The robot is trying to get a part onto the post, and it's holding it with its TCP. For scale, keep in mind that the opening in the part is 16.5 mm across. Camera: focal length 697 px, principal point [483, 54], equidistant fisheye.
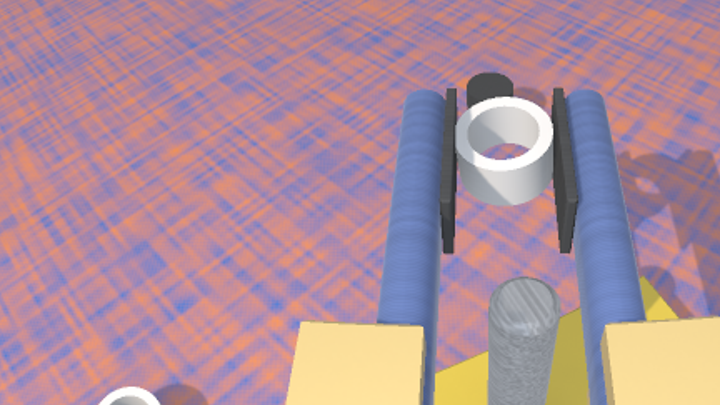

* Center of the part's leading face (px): [506, 168]
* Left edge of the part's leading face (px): [460, 168]
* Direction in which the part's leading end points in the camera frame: [0.09, 0.75, 0.66]
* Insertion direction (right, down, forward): [0.00, 0.81, 0.59]
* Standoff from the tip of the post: 3.4 mm
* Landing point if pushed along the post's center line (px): [506, 178]
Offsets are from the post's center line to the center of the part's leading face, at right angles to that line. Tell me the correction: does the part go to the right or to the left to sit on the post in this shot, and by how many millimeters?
To the right, 5.7 millimeters
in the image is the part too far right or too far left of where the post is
too far left
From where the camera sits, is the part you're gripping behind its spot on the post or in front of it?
Behind
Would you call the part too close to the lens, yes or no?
No
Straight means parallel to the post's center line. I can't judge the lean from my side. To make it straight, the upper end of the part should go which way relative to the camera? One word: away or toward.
away
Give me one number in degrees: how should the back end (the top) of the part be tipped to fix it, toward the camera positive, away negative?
-5°
